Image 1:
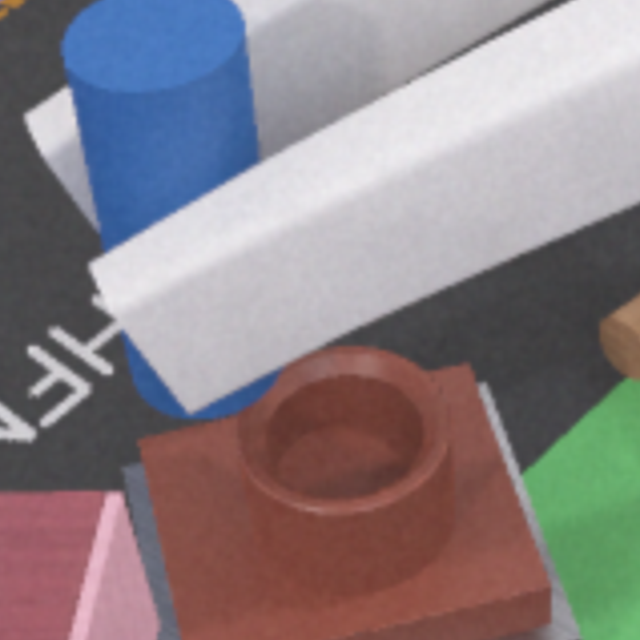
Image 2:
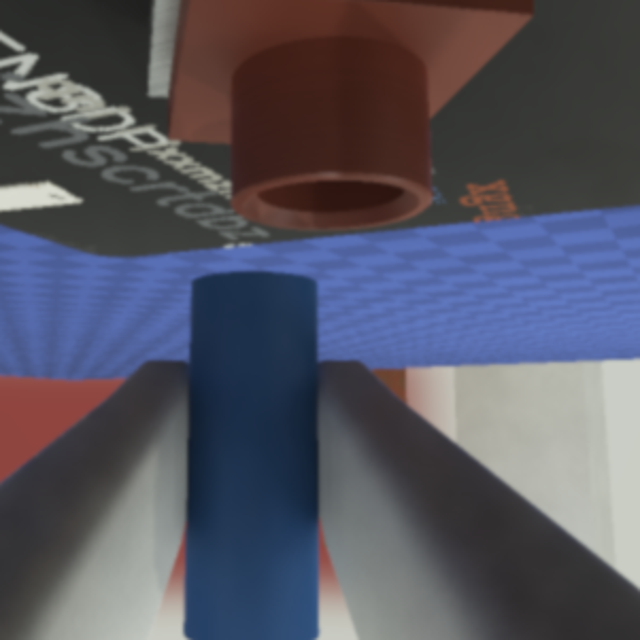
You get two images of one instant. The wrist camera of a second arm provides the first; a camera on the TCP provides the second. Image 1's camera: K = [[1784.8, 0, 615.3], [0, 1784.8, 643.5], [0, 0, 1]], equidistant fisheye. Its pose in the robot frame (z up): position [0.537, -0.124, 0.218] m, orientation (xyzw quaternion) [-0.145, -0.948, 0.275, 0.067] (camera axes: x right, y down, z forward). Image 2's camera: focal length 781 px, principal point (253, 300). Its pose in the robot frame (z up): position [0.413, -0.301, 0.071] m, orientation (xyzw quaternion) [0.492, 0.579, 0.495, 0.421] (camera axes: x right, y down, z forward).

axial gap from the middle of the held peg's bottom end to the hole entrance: 8.7 mm
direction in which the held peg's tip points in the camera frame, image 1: [-0.05, 0.55, 0.83]
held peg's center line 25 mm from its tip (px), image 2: (253, 445)
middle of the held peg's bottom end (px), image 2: (254, 283)
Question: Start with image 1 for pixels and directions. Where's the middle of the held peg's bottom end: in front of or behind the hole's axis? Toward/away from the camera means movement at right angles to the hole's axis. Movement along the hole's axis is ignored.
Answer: behind
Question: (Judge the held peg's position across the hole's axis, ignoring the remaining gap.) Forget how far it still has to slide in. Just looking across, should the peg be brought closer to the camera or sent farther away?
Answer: closer
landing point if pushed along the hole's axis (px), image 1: (216, 404)
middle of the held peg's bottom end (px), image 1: (207, 360)
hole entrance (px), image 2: (330, 206)
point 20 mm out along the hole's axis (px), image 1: (331, 319)
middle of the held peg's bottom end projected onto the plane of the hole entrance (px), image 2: (254, 230)
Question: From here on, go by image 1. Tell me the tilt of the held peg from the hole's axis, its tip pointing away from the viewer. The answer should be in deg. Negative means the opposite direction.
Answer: -1
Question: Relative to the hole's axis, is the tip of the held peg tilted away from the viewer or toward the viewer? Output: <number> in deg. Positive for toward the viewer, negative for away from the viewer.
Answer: 1
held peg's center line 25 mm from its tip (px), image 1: (182, 217)
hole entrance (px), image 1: (343, 424)
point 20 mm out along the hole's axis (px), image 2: (332, 347)
